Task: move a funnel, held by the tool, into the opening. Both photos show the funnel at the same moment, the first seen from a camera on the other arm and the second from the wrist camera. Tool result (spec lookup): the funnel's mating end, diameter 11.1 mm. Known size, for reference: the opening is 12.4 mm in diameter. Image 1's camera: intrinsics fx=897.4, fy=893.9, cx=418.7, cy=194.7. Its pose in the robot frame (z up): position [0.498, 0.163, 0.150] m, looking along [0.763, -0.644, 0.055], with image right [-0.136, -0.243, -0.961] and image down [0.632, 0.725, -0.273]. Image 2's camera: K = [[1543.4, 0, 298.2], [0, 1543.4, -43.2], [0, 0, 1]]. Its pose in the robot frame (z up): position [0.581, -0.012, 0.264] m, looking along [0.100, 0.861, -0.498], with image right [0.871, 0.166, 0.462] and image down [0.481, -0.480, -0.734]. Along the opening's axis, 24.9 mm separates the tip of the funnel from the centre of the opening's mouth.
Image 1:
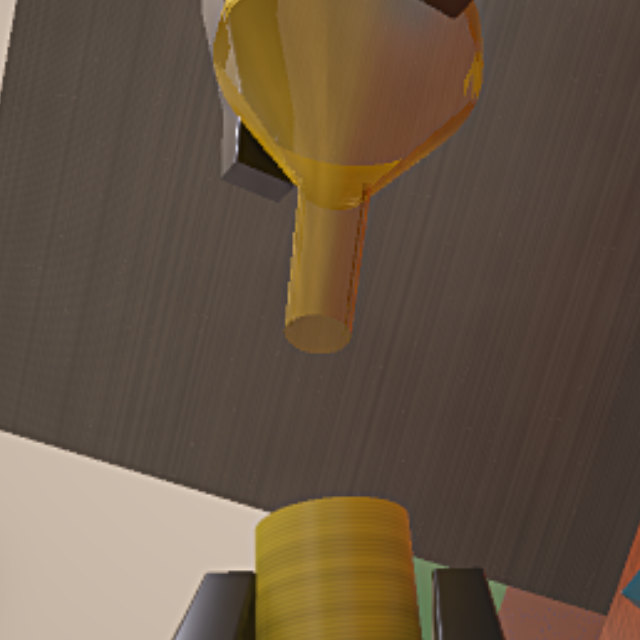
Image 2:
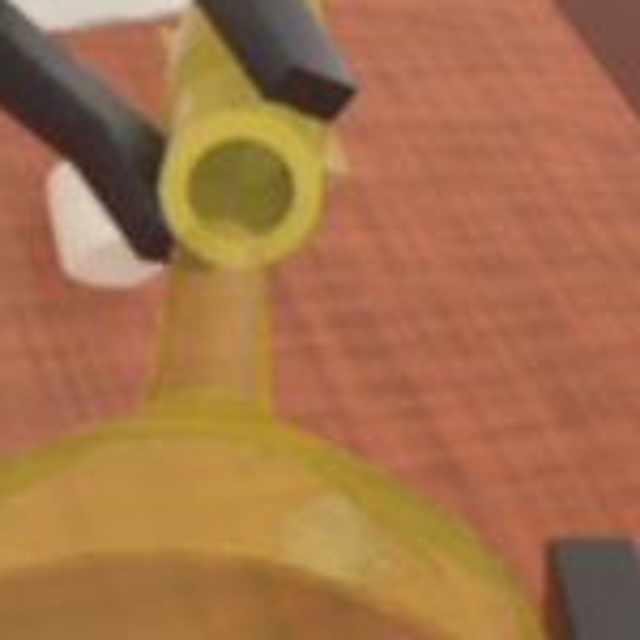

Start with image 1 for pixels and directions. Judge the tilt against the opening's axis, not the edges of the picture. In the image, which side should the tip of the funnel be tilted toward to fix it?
Right
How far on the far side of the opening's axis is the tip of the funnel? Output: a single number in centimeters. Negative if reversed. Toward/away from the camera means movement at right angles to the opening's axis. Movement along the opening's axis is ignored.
-0.2
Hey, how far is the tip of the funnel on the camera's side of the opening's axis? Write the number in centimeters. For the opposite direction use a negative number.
0.2
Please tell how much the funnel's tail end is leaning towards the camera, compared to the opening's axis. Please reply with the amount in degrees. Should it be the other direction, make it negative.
-5
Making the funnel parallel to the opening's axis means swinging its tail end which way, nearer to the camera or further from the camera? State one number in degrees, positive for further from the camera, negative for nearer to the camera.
-5
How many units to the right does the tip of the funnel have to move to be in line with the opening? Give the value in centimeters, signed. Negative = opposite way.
0.0
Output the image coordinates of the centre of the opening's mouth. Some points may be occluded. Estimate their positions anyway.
(332, 525)
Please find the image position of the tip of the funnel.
(317, 334)
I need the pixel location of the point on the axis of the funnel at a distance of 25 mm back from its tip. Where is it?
(333, 201)
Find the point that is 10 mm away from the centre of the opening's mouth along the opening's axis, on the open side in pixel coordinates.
(327, 446)
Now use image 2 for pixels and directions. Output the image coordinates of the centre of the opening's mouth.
(240, 190)
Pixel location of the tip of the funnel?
(217, 258)
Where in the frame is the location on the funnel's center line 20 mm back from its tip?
(207, 383)
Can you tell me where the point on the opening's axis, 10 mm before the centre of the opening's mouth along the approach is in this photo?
(238, 220)
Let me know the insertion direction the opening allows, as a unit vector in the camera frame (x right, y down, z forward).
[-0.01, -0.18, 0.98]
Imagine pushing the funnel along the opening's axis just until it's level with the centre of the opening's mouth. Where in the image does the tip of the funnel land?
(226, 176)
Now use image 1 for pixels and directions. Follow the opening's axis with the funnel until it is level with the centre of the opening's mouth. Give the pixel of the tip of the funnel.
(328, 519)
